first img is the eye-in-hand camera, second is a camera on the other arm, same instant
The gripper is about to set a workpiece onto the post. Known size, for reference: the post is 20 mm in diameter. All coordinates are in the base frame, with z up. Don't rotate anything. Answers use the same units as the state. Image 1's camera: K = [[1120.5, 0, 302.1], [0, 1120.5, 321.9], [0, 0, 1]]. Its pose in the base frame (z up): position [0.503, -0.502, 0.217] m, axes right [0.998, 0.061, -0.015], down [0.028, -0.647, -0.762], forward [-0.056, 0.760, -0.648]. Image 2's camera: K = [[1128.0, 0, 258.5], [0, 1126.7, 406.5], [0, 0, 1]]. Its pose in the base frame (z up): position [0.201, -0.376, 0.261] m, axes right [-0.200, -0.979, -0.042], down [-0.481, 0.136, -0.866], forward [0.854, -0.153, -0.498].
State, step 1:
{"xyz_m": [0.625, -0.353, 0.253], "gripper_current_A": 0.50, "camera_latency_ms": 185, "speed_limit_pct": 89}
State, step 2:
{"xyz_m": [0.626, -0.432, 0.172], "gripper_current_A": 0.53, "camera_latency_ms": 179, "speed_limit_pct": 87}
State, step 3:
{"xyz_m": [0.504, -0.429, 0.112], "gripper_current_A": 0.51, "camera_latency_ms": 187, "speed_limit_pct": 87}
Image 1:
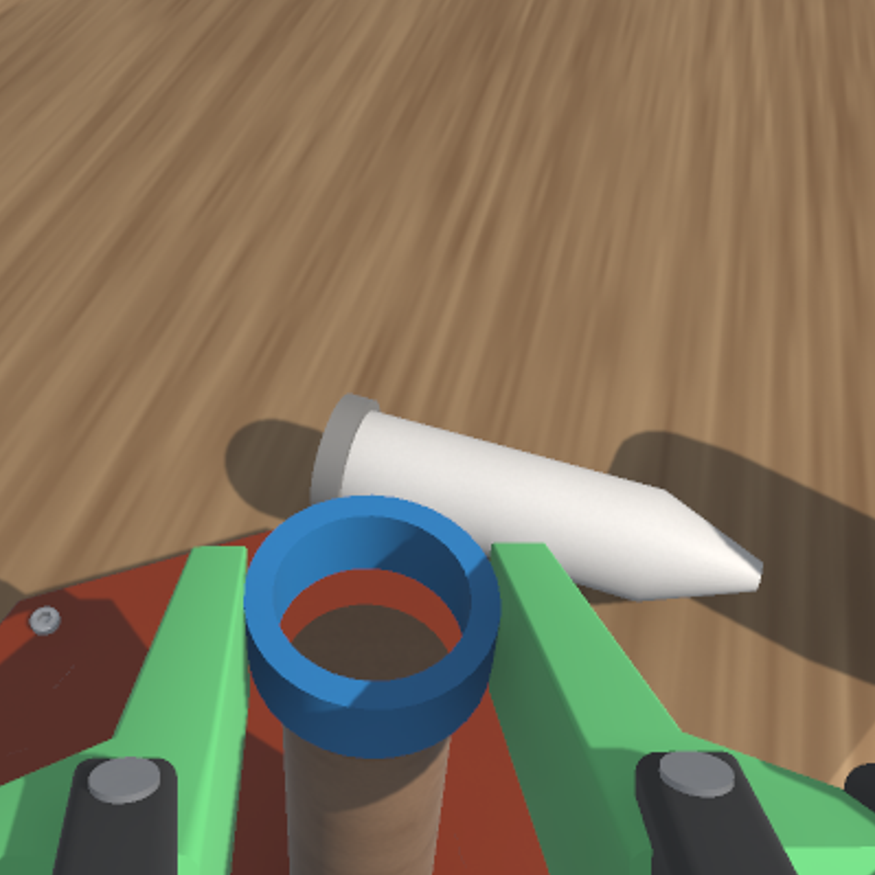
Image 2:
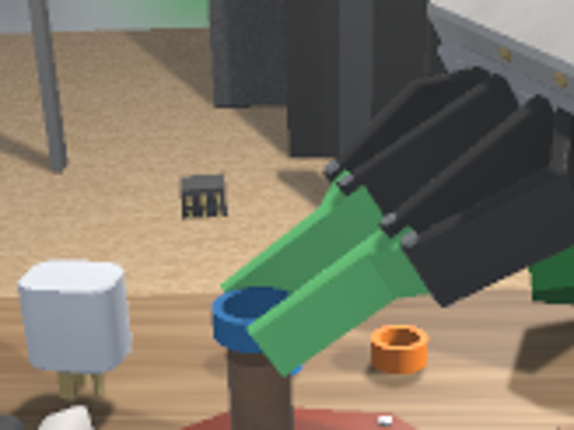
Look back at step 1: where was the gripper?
[0.625, -0.353, 0.253]
